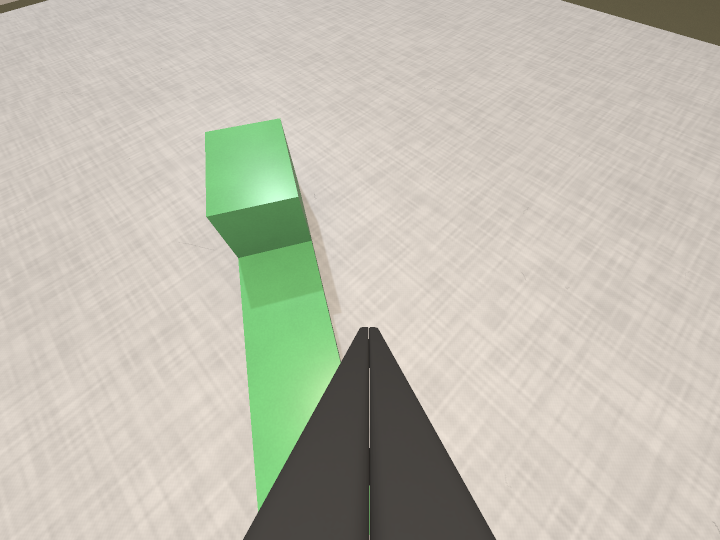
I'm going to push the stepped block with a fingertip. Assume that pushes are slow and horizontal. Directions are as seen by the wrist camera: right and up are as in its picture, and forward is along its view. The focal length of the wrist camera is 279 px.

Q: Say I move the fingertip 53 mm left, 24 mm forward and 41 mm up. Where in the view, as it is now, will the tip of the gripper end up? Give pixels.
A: (258, 234)

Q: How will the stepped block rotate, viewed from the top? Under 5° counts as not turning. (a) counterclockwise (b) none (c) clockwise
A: b

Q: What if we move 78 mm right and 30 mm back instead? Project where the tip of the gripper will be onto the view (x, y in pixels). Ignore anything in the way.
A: (641, 354)

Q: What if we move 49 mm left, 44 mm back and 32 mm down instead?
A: (167, 506)

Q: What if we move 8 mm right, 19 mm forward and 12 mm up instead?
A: (384, 297)

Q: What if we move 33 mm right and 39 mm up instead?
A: (451, 232)
